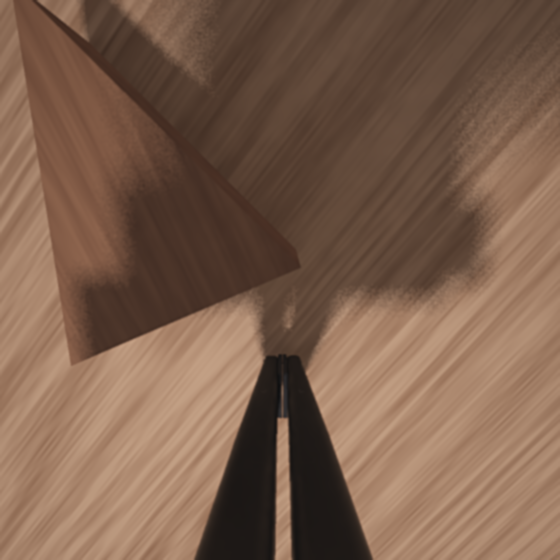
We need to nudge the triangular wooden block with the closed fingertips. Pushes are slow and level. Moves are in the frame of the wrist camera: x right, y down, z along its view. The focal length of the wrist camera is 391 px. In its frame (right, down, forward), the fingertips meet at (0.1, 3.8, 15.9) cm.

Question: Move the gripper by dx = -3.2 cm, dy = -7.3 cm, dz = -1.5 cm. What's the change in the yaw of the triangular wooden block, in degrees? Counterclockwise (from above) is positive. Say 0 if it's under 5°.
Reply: 24
